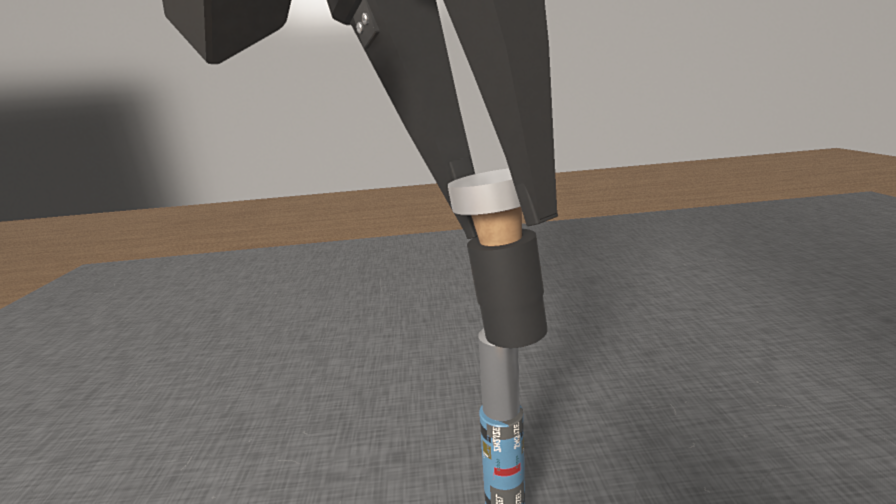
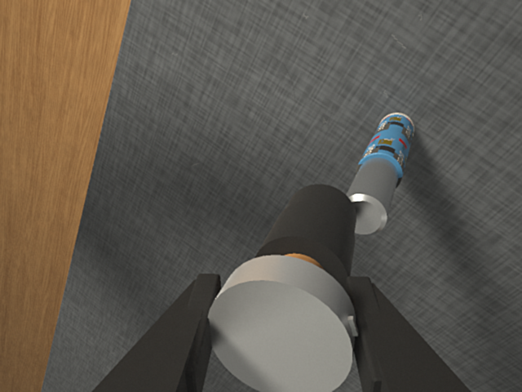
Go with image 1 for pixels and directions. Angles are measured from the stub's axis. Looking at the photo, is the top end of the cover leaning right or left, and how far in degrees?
Left, 7°
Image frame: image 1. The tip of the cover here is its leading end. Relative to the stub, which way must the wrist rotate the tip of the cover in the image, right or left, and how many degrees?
Left, 7 degrees
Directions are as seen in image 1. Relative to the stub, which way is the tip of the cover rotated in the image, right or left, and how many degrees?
Right, 7 degrees
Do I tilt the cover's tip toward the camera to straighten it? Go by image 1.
No.
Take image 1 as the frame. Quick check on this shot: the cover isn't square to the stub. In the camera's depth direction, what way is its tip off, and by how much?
Toward the camera, 3°
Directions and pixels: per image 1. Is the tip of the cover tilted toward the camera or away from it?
toward
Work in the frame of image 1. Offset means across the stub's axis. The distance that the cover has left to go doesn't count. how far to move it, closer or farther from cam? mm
farther, 14 mm
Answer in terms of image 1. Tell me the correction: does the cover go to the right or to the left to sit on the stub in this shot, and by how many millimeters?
To the left, 9 millimeters
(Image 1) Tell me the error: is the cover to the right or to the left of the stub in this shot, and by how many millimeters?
To the right, 9 millimeters
